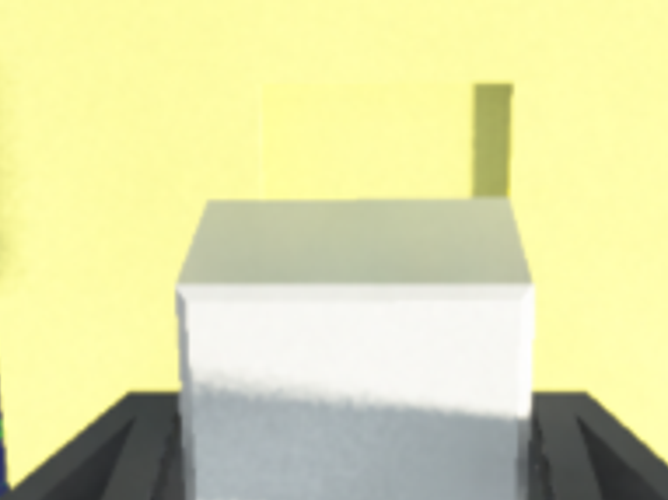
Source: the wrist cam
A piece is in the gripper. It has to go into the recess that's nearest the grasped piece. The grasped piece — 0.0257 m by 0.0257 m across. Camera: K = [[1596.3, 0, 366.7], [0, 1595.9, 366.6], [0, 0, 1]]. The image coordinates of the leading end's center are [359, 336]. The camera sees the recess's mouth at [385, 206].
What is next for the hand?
Move the piece 2 mm right. Then slide it straight in.
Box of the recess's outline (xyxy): [257, 82, 513, 323]
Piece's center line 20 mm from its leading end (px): [356, 427]
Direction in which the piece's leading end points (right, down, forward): [0.01, -0.37, 0.93]
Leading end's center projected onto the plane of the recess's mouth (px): [365, 201]
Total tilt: 0°
